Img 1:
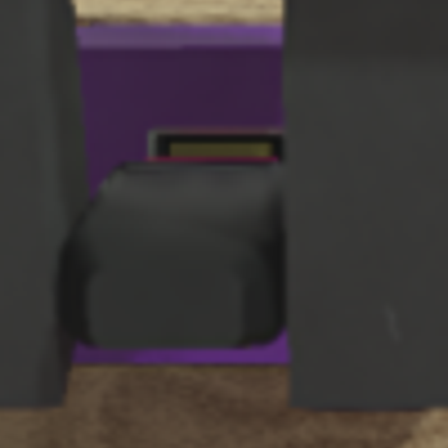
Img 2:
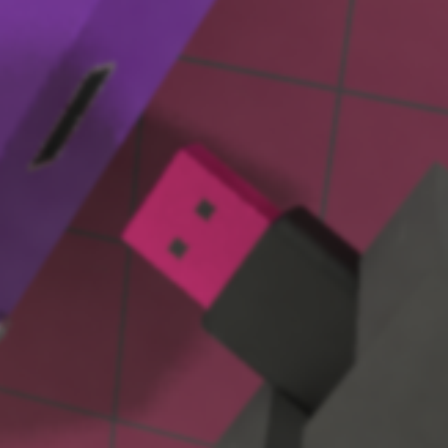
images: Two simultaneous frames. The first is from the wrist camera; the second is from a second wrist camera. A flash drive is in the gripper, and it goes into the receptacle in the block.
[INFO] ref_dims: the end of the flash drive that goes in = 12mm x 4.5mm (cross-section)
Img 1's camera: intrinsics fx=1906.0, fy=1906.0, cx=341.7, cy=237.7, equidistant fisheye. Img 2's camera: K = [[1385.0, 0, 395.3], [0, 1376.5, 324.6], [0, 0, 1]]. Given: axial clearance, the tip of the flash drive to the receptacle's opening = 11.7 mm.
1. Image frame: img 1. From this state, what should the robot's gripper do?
It's lined up and straight, so guide it straight in.
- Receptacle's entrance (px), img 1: (219, 160)
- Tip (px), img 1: (211, 183)
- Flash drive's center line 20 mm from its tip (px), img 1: (194, 230)
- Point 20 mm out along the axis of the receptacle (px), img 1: (204, 201)
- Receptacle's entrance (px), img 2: (71, 117)
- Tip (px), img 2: (158, 188)
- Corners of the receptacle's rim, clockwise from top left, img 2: (89, 72), (112, 66), (54, 158), (30, 167)
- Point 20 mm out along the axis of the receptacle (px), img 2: (220, 240)
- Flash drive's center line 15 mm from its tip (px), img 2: (270, 281)
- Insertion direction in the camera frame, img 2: [-0.77, -0.64, 0.03]
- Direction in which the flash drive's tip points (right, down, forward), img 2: [-0.77, -0.64, 0.03]
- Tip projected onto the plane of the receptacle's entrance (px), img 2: (71, 117)
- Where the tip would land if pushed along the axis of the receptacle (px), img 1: (219, 160)
